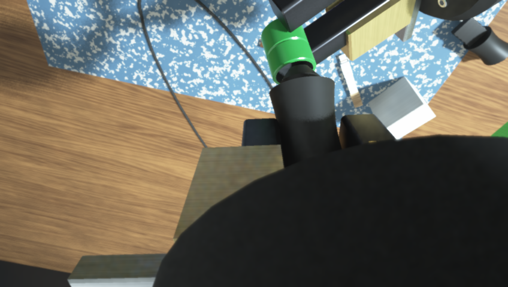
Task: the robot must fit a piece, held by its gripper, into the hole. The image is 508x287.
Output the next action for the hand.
Tilt the piece's back end 10° right and 8° to the near side, pivoting on its tip. Shift the piece 0.0021 m left and 0.0073 m to the far side. Then guide it straight in.
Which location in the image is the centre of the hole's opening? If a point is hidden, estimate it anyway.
x=294, y=73
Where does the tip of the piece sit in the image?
x=298, y=69
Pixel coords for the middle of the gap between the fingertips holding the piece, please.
x=308, y=133
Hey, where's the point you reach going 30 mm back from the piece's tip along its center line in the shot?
x=308, y=140
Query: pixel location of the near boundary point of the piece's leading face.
x=296, y=65
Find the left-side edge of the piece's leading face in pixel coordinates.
x=288, y=71
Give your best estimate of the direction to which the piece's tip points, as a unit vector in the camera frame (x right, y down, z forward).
[-0.10, -0.98, 0.17]
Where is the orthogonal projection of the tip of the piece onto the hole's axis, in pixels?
x=296, y=79
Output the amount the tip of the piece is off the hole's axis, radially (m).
0.0076 m
